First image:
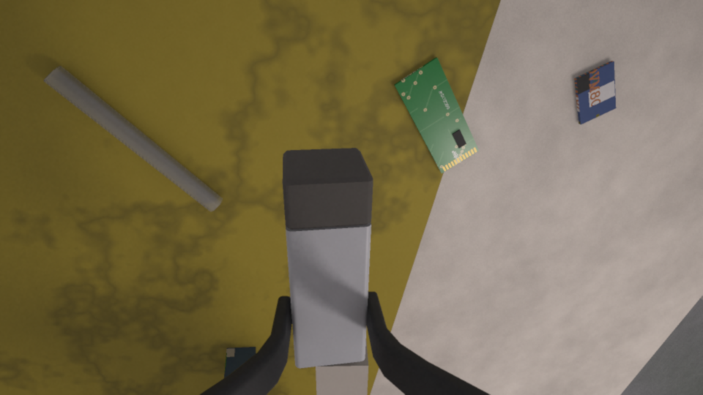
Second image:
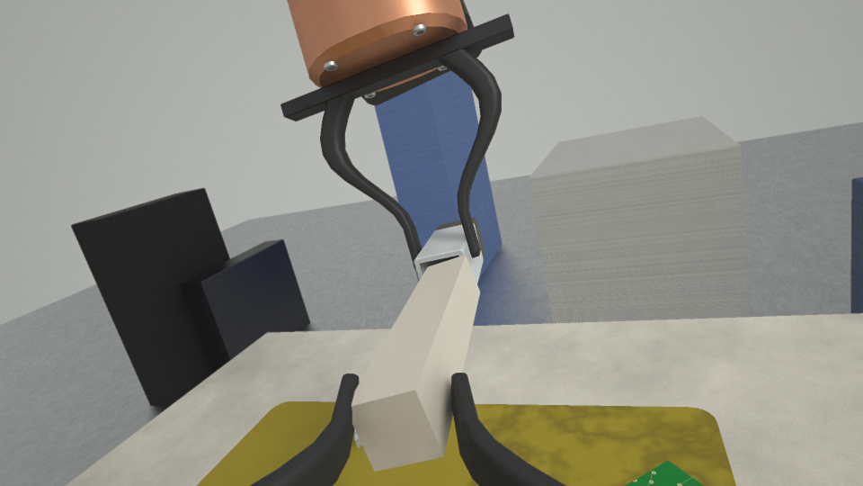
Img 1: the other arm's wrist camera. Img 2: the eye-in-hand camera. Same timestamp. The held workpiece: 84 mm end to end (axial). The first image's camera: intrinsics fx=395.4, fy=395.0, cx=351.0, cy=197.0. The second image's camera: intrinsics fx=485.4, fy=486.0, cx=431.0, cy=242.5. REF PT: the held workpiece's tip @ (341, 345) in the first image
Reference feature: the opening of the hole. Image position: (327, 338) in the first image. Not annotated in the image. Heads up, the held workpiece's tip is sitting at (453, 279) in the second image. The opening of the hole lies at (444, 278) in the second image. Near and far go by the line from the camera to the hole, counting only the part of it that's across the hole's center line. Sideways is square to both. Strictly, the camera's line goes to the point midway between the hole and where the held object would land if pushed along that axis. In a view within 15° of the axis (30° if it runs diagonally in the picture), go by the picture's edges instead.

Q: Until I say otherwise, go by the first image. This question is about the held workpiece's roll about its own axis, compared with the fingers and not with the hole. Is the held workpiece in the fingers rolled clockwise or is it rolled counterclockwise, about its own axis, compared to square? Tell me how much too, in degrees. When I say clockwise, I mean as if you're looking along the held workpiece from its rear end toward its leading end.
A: counterclockwise, 22.5 degrees
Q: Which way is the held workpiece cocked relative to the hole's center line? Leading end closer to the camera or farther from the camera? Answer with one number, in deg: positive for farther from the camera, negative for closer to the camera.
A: 0.0
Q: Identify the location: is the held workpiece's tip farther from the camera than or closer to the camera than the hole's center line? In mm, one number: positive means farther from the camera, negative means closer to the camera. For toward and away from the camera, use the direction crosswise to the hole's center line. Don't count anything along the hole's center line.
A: 0.5
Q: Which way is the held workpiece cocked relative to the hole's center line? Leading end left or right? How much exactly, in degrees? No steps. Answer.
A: 0.0 degrees
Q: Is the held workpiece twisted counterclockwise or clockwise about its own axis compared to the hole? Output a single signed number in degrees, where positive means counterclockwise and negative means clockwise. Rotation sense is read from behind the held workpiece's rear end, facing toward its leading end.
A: 6.2
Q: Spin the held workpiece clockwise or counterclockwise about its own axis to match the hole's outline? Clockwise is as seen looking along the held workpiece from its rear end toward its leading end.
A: clockwise
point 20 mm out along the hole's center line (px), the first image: (328, 385)
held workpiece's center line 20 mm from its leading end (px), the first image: (341, 391)
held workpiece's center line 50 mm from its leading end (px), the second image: (427, 345)
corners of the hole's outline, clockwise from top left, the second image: (419, 263), (458, 255), (469, 293), (429, 301)
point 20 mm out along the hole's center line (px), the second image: (434, 299)
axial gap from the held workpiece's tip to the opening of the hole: 3.3 mm
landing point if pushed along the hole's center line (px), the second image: (454, 276)
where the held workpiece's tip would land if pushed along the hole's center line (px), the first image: (341, 337)
